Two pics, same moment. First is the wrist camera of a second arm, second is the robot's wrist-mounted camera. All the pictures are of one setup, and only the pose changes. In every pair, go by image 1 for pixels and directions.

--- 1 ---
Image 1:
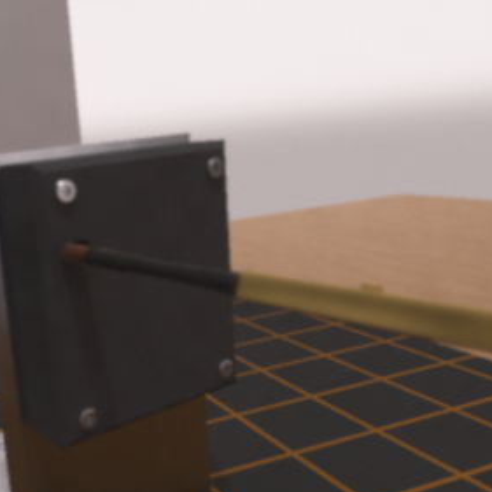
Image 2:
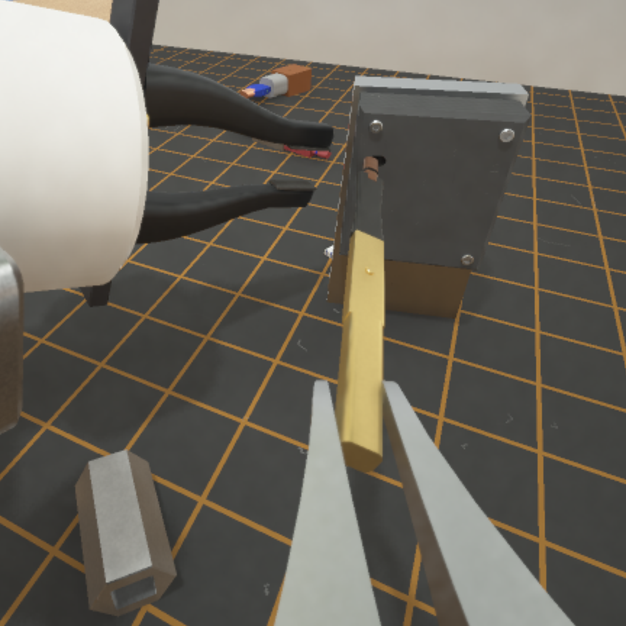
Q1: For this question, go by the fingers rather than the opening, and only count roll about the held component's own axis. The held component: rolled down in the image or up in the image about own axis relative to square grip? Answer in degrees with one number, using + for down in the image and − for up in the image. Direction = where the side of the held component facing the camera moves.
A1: -19
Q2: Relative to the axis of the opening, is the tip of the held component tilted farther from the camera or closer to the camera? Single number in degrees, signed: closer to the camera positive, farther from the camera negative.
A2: -2
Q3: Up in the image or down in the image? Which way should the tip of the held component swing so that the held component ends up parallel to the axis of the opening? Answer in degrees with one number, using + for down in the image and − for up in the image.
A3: 0
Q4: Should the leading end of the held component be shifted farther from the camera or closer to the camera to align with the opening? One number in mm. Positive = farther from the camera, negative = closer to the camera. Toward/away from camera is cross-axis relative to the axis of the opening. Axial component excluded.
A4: 1.9
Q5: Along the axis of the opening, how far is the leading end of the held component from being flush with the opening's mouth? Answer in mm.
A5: 0.8 mm

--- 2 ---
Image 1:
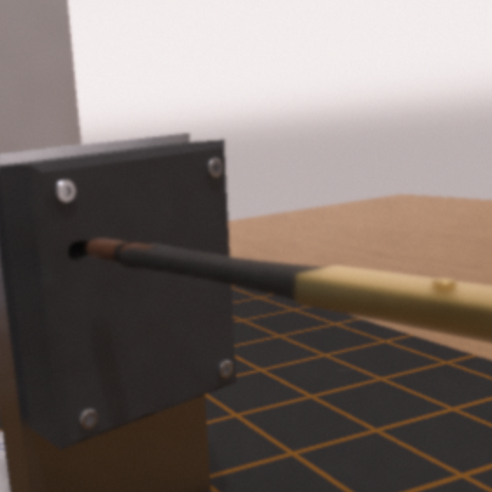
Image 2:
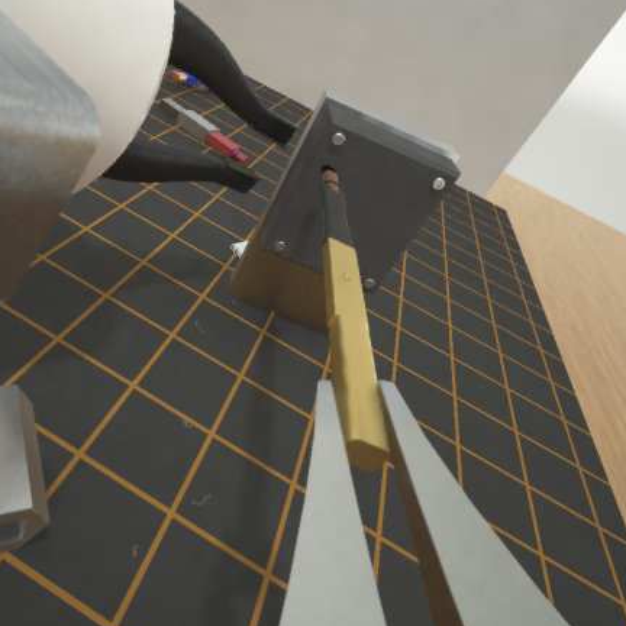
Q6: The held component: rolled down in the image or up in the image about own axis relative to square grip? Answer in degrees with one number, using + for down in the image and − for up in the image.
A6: -25
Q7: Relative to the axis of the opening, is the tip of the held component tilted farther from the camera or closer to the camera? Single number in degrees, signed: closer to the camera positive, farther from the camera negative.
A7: 0
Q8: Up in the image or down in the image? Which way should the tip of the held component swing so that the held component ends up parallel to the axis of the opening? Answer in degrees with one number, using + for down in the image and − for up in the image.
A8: 0
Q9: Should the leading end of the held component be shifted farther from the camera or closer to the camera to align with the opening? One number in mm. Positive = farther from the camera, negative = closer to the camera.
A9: 0.3
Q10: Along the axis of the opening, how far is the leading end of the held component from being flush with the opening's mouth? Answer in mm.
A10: 6.1 mm

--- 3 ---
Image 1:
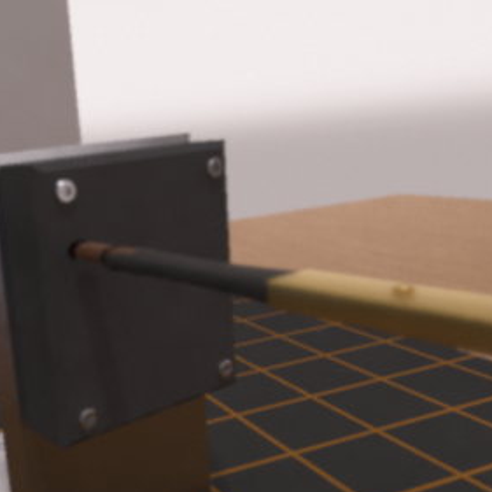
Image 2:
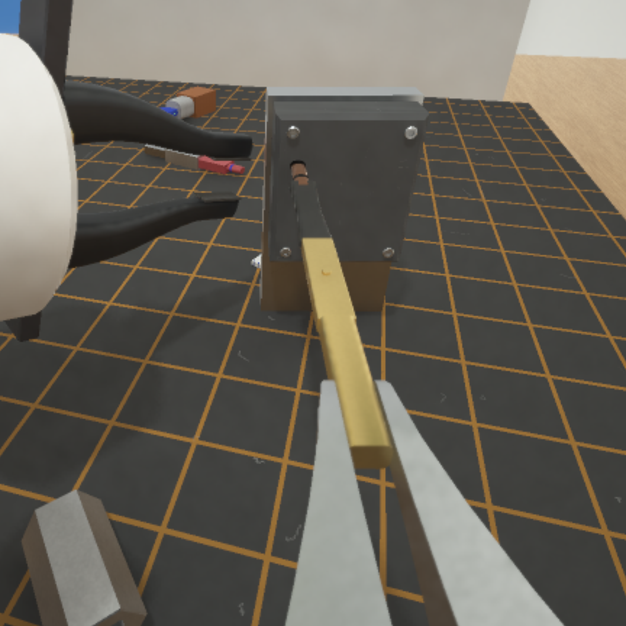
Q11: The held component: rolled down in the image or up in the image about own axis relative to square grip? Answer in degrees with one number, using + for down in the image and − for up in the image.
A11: 0
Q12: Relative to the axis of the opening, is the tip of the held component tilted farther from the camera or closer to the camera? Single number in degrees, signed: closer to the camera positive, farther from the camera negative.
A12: 0
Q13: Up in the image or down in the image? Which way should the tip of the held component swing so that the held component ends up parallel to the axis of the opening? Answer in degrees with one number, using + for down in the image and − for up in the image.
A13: 0
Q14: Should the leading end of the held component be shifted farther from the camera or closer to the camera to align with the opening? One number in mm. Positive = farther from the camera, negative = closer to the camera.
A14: 0.0
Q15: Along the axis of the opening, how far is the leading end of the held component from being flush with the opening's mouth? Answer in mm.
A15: 2.0 mm

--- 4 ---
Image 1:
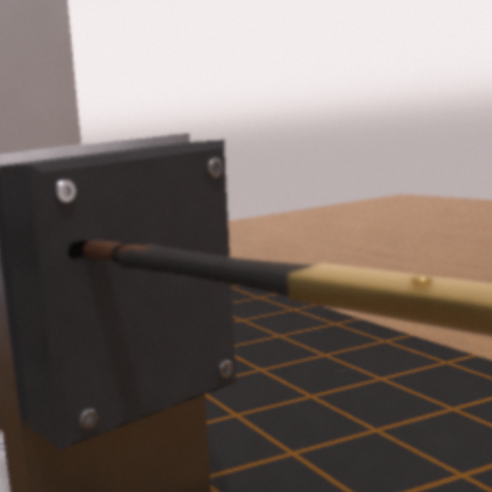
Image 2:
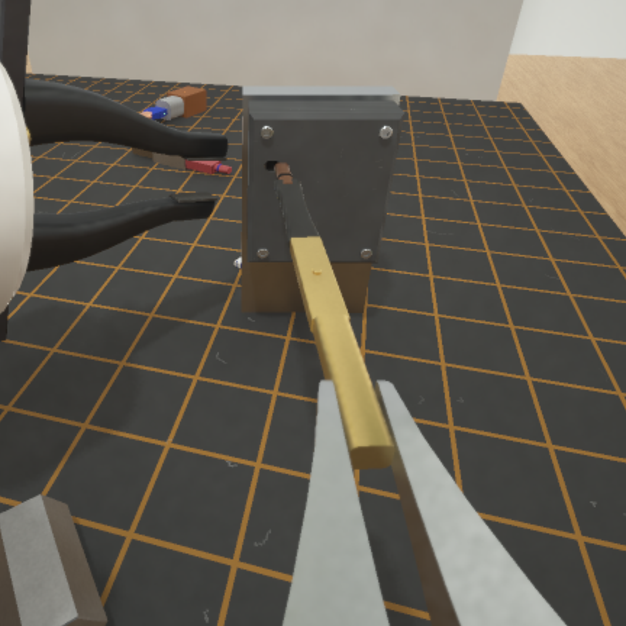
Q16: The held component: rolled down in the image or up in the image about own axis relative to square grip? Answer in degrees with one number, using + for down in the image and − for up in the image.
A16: 0
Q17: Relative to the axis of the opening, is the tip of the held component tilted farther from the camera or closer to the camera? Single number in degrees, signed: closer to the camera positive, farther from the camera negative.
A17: 3
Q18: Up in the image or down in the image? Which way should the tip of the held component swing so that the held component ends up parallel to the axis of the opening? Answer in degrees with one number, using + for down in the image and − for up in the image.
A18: -1
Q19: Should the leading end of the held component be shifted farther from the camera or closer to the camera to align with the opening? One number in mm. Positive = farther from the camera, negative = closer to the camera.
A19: -2.9
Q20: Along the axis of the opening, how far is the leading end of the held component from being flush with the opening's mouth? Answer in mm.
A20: 0.3 mm

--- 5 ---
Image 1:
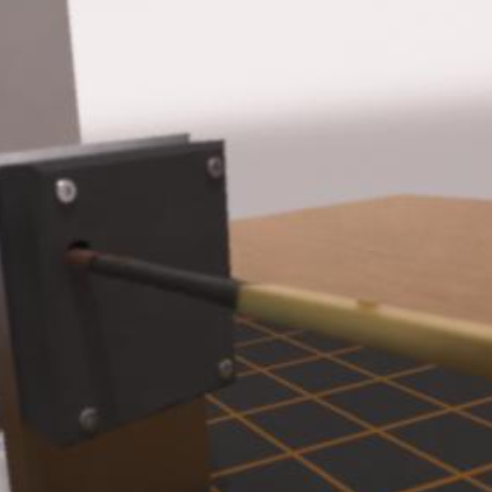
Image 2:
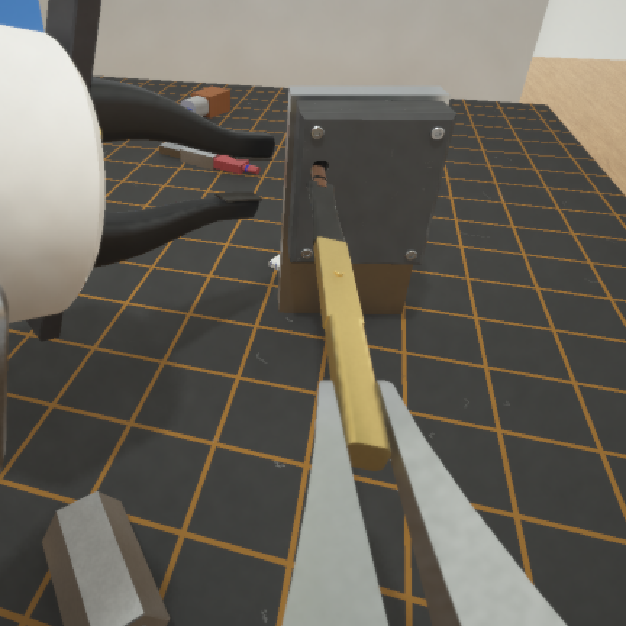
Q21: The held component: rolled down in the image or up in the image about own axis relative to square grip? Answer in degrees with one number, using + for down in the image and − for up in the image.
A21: -12
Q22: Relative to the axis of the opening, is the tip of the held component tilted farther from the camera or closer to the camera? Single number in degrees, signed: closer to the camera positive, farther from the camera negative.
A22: -2
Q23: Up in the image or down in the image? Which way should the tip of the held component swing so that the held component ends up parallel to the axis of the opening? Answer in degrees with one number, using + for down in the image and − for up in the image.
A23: 1
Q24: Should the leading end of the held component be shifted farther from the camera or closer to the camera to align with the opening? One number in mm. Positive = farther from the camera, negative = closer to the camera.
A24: 0.5
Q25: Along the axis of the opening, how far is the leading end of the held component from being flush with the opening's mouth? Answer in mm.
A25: 0.2 mm

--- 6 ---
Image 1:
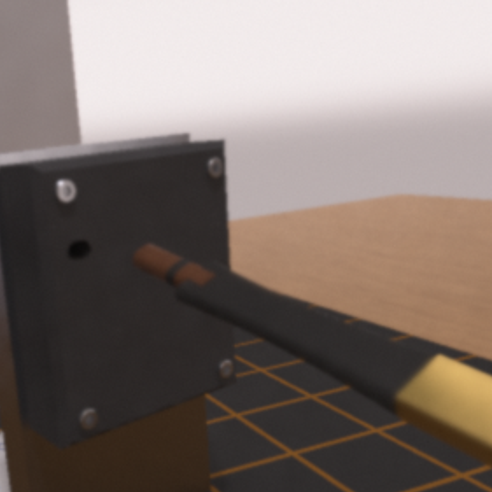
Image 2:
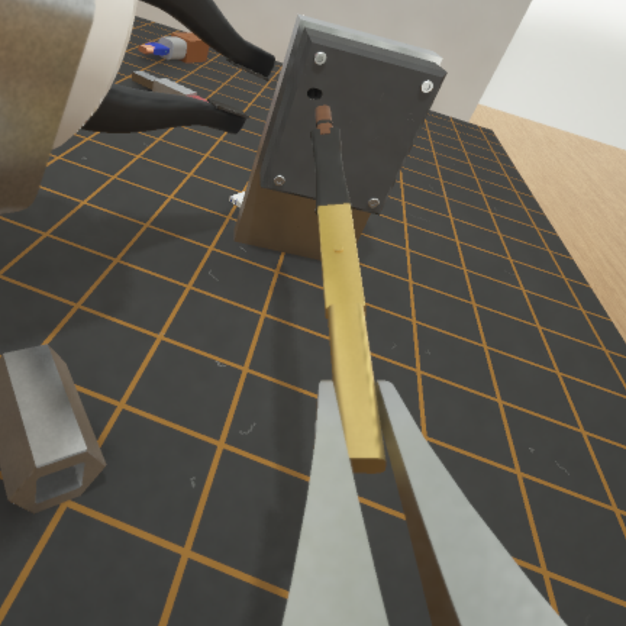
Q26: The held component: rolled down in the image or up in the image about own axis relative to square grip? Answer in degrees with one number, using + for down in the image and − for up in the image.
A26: 10
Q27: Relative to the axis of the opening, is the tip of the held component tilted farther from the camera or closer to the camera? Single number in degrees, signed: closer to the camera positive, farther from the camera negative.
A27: 3
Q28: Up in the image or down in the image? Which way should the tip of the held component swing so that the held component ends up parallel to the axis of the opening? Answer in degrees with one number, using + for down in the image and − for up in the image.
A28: 11
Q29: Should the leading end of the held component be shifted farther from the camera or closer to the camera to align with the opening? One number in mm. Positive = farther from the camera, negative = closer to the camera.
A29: 0.6
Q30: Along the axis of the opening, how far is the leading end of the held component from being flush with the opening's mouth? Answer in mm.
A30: 19.8 mm
